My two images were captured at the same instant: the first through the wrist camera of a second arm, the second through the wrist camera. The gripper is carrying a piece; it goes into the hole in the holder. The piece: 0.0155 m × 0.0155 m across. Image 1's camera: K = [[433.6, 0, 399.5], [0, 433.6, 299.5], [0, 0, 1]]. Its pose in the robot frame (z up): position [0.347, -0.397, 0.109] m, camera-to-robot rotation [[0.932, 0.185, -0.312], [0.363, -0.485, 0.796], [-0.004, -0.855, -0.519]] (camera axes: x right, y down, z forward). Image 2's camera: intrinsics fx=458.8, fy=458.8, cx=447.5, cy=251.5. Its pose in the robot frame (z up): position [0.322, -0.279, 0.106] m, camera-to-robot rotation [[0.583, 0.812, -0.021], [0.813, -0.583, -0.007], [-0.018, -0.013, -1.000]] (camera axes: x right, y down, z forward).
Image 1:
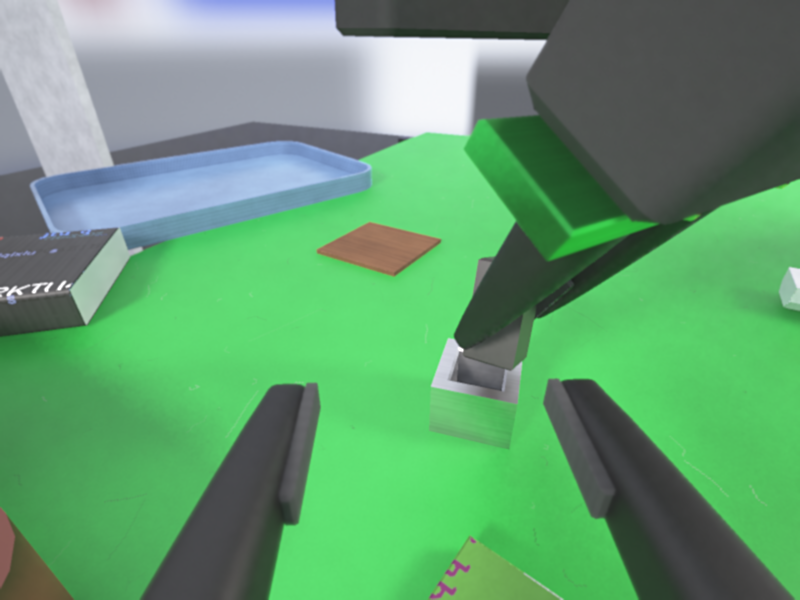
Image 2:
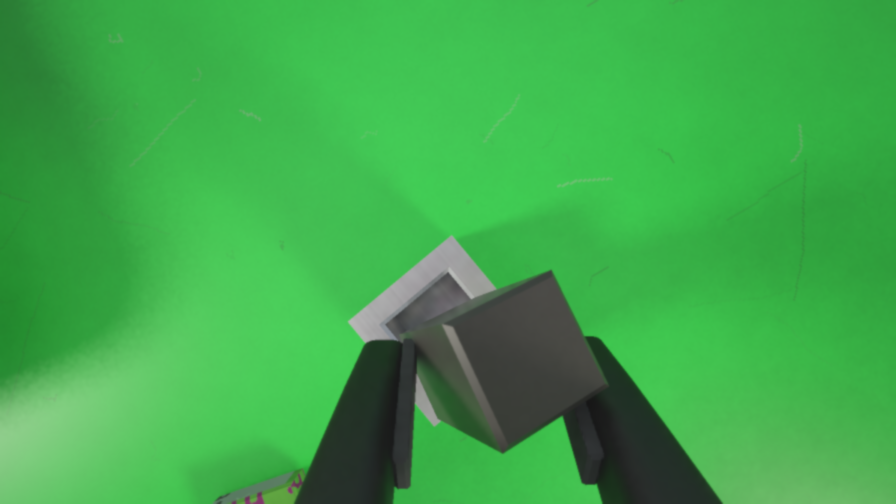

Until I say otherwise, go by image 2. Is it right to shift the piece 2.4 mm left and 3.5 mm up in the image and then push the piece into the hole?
Not yet. Swing the piece's tail end 16° left and 11° down in the image, pivoting on its tip. Roll it 15° counterclockwise, as seen from its tail end. Then make that move, and push it straight in.
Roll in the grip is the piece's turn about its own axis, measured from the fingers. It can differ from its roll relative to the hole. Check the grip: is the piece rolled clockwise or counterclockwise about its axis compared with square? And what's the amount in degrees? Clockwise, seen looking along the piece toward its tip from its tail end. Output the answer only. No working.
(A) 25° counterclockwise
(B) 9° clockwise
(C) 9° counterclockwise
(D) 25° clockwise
A
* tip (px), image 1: [494, 358]
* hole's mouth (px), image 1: [479, 368]
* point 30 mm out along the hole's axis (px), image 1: [489, 285]
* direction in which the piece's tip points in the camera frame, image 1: [-0.13, 0.97, 0.21]
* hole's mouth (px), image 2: [442, 330]
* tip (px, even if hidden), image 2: [455, 355]
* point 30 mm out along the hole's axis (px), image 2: [435, 369]
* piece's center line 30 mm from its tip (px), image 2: [529, 356]
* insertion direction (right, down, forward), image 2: [0.02, 0.01, 1.00]
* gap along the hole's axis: 5.2 mm
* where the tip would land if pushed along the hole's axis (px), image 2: [455, 349]
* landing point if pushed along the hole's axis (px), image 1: [492, 371]
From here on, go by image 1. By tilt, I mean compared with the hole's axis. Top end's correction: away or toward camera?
toward
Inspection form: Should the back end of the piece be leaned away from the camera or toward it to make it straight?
The back end should be leaned 20° toward the camera.
